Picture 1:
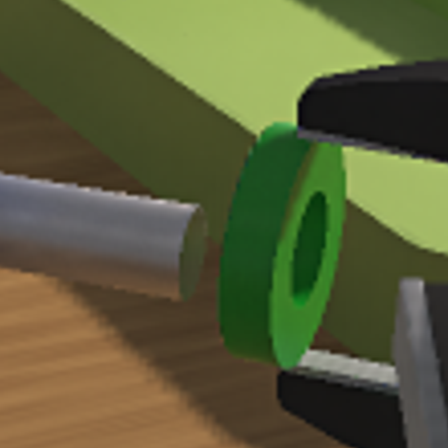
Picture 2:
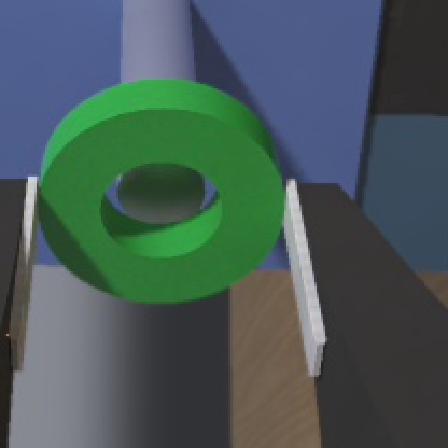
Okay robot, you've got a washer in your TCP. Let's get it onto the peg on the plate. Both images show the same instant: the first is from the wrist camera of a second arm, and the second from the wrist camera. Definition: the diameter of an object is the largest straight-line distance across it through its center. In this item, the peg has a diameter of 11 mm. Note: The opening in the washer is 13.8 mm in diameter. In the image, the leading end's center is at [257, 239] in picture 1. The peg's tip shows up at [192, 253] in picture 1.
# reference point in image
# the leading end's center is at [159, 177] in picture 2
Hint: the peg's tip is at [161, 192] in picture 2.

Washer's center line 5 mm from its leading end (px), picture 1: [298, 247]
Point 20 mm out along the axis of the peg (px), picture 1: [362, 282]
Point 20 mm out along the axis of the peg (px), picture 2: [164, 296]
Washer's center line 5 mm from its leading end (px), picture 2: [160, 204]
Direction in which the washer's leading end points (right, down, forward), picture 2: [0.01, -0.55, 0.83]
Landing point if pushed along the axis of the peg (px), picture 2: [159, 150]
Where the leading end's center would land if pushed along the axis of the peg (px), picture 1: [208, 231]
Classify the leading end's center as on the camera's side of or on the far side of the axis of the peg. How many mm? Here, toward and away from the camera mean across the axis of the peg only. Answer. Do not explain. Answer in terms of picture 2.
Camera's side, 6.2 mm
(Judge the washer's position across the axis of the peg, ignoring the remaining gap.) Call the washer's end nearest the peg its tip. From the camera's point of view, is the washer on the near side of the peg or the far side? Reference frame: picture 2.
The near side.
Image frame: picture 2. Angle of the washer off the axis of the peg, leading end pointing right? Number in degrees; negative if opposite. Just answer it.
-0.2
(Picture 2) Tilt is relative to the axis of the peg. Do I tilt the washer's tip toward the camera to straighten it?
No.
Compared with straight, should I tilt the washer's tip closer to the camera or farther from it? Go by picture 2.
Farther from the camera.
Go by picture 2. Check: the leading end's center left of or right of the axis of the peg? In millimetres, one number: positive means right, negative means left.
-0.1
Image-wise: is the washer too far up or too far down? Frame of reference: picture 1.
Too far up
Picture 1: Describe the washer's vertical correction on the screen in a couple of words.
Move it down
